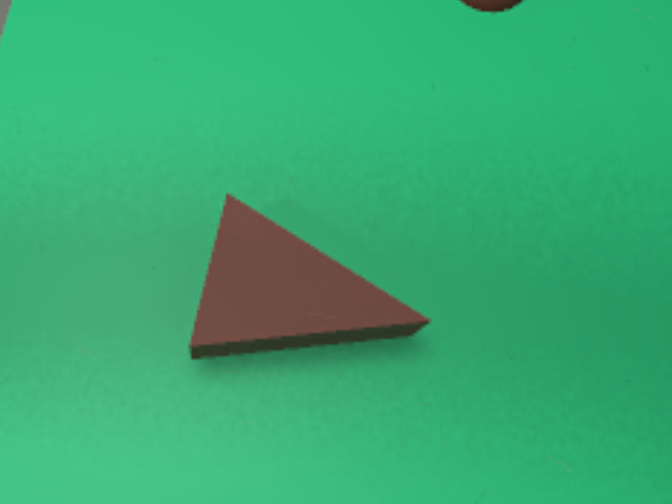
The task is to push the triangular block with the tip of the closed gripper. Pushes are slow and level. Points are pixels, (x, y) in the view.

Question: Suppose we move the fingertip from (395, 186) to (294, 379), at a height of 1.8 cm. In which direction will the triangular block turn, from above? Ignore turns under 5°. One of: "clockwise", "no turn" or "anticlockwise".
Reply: clockwise
